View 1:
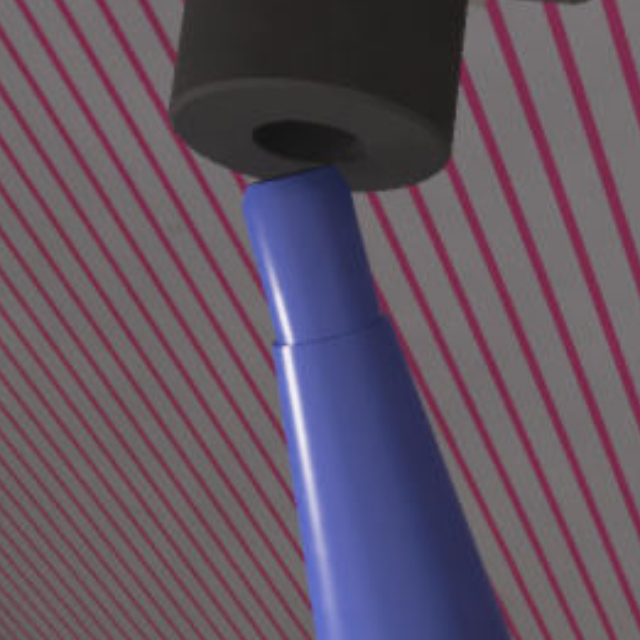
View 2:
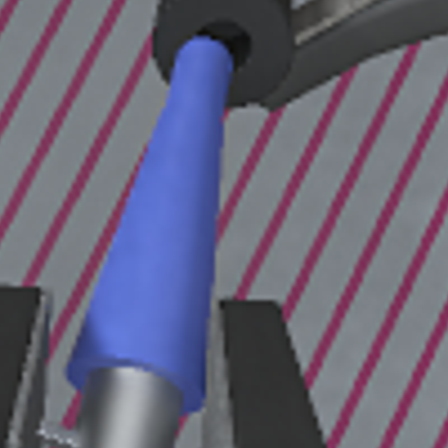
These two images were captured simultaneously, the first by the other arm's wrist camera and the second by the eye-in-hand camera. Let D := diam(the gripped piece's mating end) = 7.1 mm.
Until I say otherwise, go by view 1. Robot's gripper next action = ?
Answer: Tilt the gripped piece's tail end 22° left and 22° towards the camera, pivoting on its leading end. Move the gripped piece 1.0 mm right and 1.7 mm towards the camera. Then slide it straight in.
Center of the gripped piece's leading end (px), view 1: (289, 174)
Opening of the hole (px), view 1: (310, 144)
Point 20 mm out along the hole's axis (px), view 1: (270, 449)
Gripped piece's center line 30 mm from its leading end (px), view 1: (401, 600)
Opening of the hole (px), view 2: (222, 47)
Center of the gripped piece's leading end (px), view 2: (206, 51)
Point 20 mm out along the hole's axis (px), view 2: (216, 123)
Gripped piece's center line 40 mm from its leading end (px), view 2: (141, 355)
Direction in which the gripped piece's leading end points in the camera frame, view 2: [0.19, -0.76, 0.62]
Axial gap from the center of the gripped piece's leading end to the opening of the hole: 1.6 mm
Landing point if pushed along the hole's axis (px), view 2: (207, 45)
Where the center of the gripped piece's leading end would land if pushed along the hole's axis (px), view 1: (292, 151)
